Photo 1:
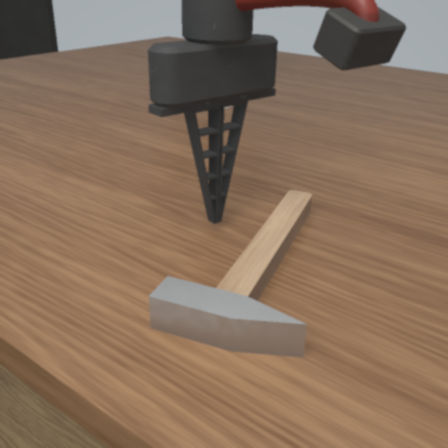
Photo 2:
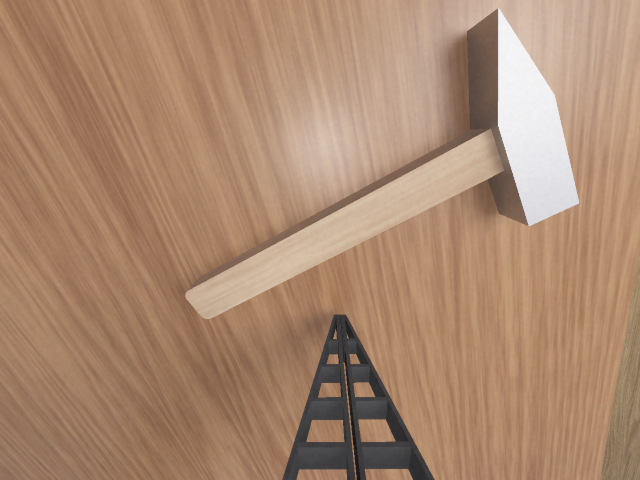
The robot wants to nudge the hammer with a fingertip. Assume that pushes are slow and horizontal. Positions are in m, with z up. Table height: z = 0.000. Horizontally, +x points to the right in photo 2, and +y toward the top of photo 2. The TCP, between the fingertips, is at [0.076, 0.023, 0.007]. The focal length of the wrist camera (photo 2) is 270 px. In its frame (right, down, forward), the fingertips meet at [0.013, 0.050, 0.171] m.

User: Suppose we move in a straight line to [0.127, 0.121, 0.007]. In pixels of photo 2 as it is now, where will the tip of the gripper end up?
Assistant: [446, 156]

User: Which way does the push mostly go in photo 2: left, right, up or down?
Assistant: up

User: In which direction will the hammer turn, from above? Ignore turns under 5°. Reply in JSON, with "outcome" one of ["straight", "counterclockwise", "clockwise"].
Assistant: {"outcome": "clockwise"}
